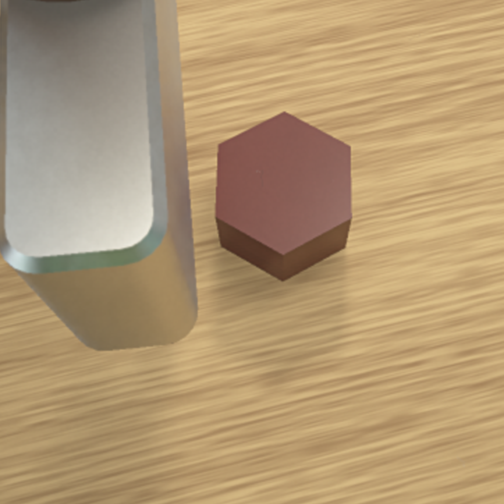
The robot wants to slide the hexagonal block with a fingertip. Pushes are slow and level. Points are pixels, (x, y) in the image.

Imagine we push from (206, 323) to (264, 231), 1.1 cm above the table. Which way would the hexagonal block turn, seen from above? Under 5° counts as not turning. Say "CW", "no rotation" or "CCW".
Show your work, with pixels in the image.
In the image, it goes mostly up.
The center of mass is at (283, 197).
The push's line passes through the center of mass.
Pushing up, through the center of mass, slides it with almost no turn.
Answer: no rotation
